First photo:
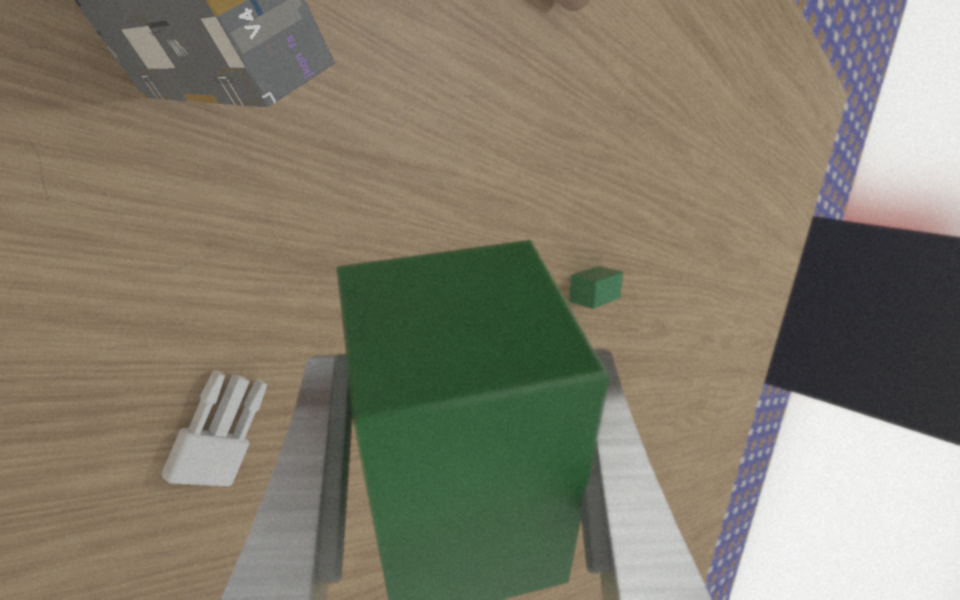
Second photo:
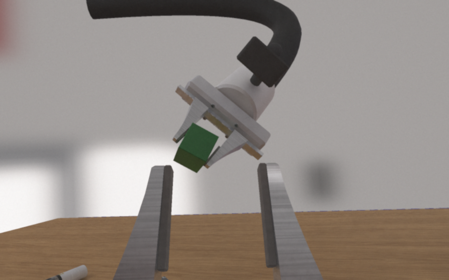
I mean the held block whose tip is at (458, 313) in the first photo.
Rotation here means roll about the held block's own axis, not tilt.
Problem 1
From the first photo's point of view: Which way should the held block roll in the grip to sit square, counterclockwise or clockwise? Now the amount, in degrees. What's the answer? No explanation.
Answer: clockwise, 11.9 deg
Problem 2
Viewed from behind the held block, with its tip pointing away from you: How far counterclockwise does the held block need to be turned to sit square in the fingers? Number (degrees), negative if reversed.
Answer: 11.9
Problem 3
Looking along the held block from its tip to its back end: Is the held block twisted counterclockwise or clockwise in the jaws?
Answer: counterclockwise
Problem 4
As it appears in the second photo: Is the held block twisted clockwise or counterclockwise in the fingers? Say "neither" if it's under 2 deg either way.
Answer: counterclockwise
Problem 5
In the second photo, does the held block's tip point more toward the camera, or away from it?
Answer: toward
